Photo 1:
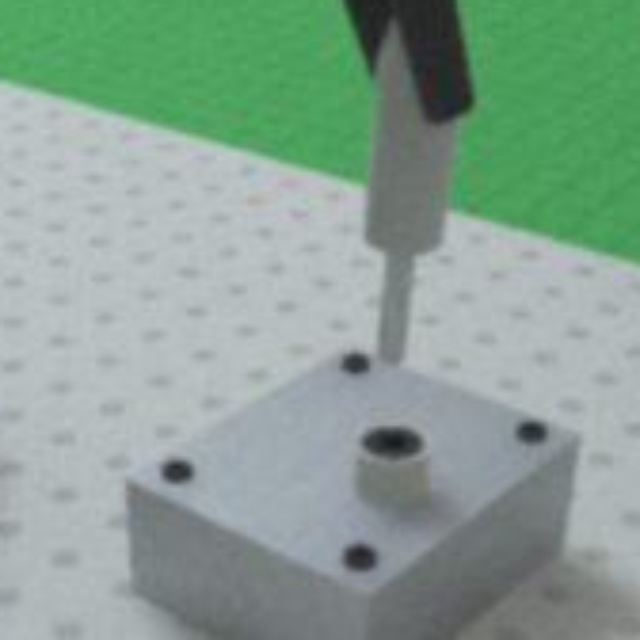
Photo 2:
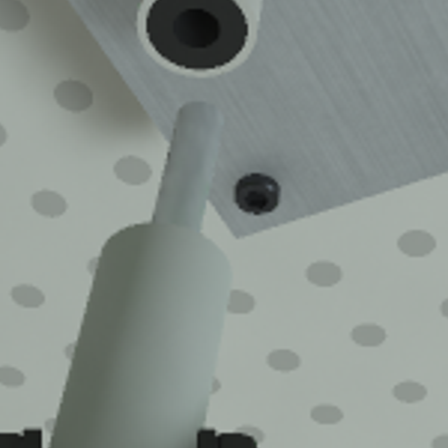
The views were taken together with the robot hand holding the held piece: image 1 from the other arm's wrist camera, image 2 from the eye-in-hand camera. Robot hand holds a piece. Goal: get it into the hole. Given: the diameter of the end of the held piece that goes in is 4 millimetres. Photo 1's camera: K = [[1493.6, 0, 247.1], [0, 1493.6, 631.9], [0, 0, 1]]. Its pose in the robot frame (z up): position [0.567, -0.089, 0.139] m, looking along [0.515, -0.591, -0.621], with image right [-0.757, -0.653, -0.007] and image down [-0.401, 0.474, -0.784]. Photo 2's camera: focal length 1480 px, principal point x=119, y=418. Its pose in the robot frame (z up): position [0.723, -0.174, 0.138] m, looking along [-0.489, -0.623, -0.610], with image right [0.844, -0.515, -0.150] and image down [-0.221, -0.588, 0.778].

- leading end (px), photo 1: x=389, y=360
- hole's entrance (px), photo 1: x=392, y=442
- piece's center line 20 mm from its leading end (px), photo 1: x=404, y=223
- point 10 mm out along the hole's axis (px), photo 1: x=396, y=380
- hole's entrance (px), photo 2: x=196, y=28
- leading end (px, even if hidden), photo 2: x=201, y=114
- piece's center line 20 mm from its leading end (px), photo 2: x=161, y=289
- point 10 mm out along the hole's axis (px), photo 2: x=182, y=100
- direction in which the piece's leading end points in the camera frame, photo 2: [0.19, -0.79, 0.58]
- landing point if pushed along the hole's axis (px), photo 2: x=217, y=26
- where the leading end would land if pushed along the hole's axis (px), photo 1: x=385, y=437

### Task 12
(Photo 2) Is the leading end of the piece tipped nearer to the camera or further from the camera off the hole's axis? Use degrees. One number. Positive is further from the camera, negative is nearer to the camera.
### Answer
-2

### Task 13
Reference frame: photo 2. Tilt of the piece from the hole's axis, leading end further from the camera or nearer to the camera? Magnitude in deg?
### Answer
2° nearer

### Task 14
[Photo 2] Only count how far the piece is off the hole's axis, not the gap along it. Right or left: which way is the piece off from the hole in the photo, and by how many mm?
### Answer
Right, 1.8 mm

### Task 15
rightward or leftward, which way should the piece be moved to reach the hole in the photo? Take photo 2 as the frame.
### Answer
leftward

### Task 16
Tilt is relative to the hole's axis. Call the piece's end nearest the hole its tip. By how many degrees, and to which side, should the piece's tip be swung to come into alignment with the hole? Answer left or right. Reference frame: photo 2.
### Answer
2 degrees, left

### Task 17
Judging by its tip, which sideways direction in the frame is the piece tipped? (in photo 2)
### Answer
Right

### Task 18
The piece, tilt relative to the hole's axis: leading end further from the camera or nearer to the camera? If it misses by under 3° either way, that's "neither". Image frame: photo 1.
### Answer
neither
